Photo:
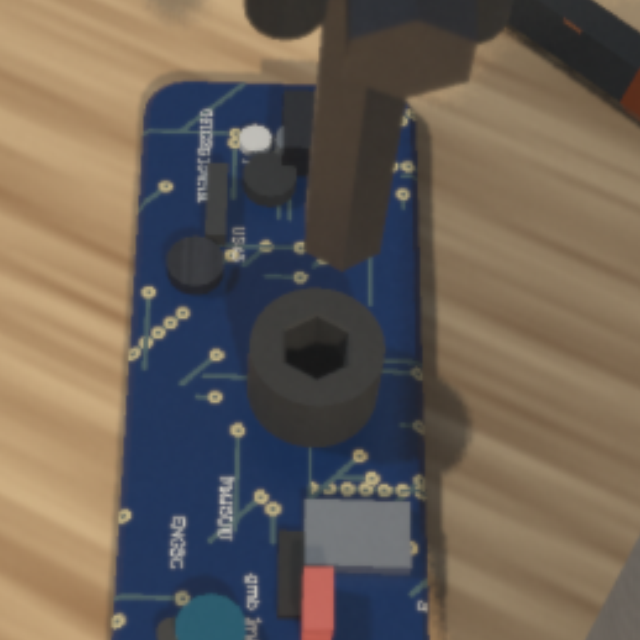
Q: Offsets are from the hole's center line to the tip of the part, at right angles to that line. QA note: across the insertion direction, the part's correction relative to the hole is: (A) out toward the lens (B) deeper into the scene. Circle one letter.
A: B

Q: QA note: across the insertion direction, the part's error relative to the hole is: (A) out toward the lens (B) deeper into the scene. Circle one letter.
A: A

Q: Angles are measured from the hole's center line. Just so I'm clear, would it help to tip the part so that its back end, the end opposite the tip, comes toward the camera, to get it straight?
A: No

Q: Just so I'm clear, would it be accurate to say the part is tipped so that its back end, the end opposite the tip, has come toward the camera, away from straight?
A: Yes

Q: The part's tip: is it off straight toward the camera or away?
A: Away, by 5.9°.
